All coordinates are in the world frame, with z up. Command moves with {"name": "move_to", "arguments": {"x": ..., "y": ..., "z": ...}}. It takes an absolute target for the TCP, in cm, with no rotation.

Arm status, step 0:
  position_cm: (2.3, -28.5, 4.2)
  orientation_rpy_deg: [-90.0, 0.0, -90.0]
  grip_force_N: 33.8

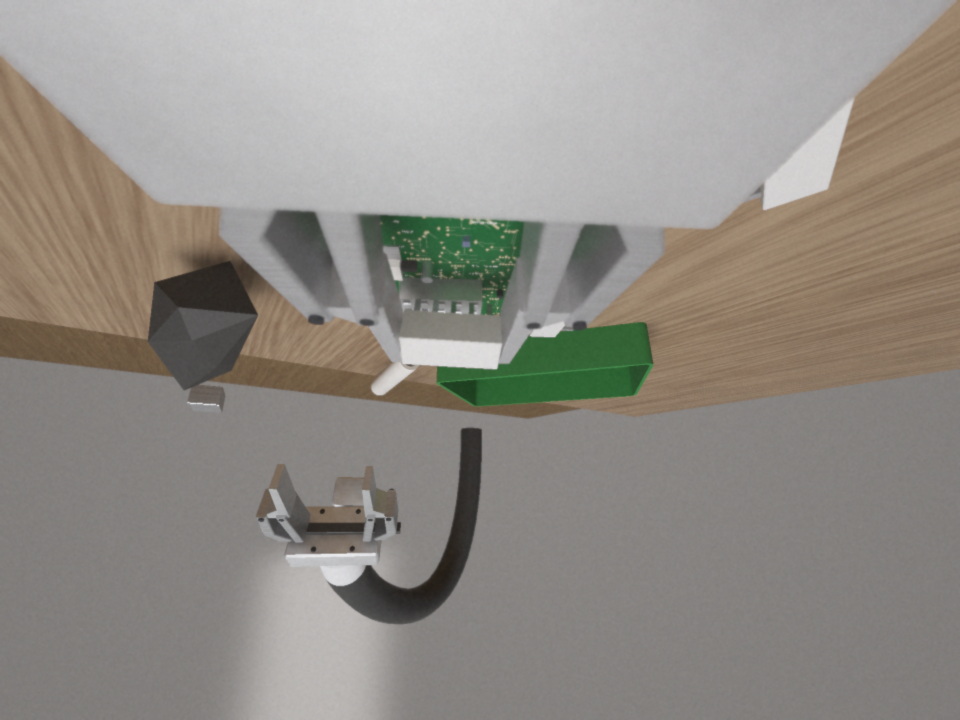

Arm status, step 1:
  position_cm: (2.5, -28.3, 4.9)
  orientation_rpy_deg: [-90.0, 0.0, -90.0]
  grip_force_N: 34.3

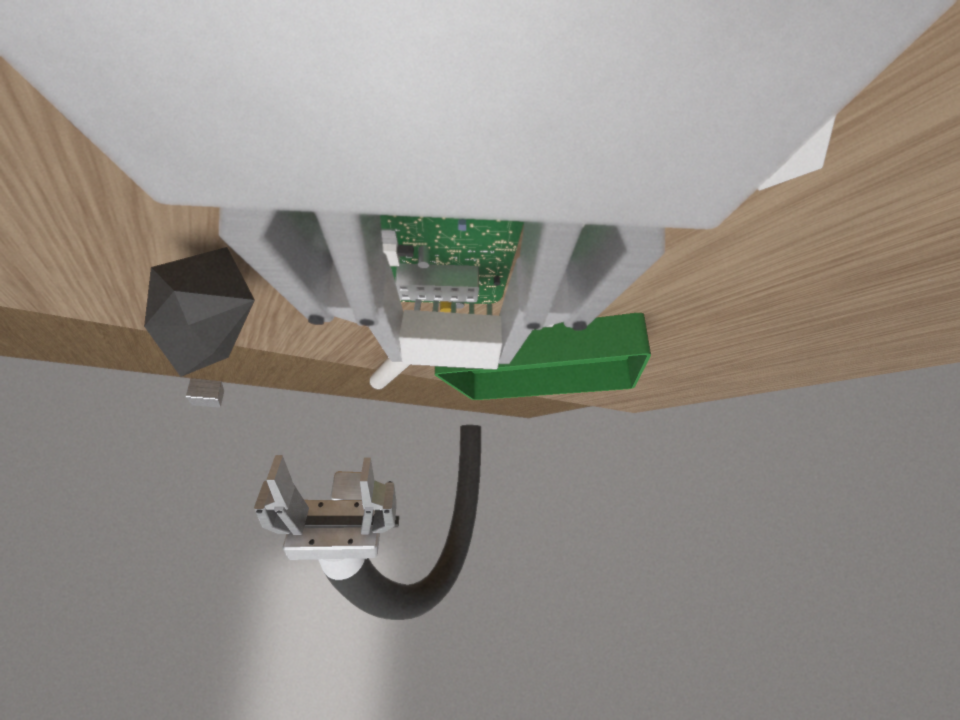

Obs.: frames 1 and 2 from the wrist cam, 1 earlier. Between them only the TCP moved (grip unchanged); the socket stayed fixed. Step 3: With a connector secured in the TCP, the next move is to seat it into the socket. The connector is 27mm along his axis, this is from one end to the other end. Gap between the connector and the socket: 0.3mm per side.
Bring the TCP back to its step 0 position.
{"name": "move_to", "arguments": {"x": 2.3, "y": -28.5, "z": 4.2}}
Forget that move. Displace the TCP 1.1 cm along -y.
{"name": "move_to", "arguments": {"x": 2.5, "y": -29.4, "z": 4.9}}
